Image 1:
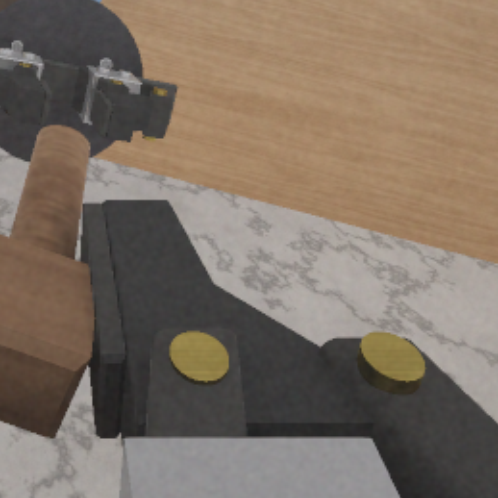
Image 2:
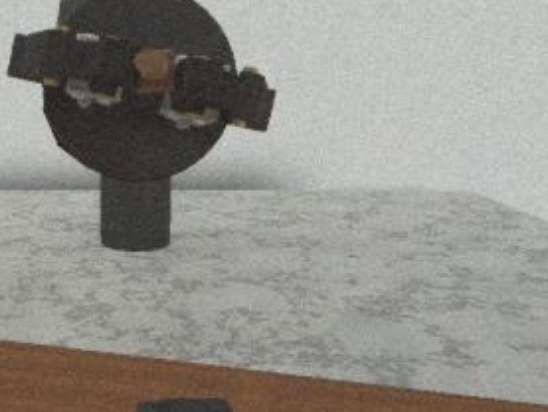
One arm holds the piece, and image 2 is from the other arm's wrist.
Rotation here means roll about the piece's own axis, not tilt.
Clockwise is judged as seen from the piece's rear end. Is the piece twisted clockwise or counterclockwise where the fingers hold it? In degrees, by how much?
Clockwise, 16.1 degrees
